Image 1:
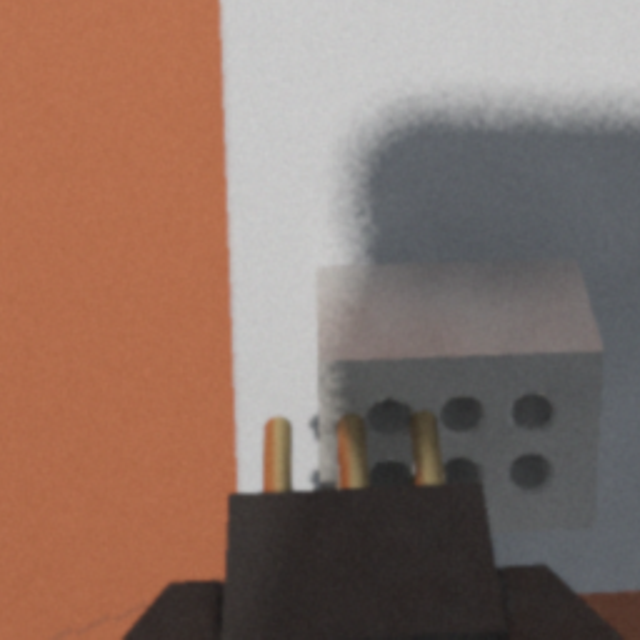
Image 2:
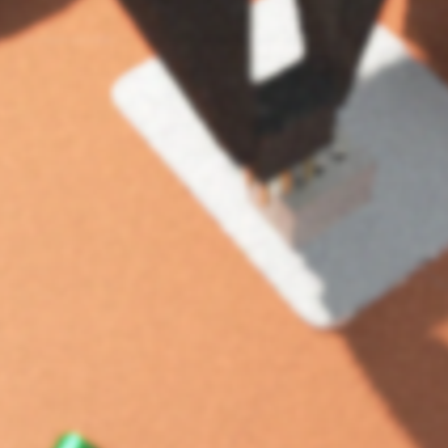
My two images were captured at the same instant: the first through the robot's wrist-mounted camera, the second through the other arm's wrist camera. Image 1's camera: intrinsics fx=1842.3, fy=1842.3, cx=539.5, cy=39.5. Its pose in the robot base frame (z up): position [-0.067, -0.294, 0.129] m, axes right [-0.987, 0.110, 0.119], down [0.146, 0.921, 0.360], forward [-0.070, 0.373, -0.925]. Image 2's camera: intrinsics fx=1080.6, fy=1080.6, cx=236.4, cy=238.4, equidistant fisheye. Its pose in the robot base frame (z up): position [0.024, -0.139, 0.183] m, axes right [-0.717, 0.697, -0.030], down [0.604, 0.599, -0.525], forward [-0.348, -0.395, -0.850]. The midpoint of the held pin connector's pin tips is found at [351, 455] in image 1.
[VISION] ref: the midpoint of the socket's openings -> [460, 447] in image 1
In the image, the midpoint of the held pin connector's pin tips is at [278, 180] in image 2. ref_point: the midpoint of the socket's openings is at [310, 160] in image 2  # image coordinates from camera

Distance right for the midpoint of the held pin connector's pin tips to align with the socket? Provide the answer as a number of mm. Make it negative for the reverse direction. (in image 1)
7.8
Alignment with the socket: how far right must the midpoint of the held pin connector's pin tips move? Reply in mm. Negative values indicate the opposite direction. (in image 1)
7.8
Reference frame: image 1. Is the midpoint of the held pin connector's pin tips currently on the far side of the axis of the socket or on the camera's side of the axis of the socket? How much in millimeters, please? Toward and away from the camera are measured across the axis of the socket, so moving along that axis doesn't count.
0.6 mm to the camera's side
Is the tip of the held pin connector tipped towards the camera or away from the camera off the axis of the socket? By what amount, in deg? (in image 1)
2° towards
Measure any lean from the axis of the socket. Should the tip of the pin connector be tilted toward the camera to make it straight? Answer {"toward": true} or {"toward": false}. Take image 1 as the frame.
{"toward": false}
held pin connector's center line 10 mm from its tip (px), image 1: [355, 545]
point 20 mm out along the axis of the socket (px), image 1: [486, 631]
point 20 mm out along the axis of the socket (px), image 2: [313, 93]
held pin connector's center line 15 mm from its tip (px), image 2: [280, 133]
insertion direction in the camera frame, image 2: [0.03, 0.53, 0.85]
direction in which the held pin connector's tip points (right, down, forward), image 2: [0.00, 0.51, 0.86]
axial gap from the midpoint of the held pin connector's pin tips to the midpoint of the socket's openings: 0.3 mm
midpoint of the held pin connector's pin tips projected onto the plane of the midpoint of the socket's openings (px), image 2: [278, 181]
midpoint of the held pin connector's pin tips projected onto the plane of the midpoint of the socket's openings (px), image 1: [350, 452]
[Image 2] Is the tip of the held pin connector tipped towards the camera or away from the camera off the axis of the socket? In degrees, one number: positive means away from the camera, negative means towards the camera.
1
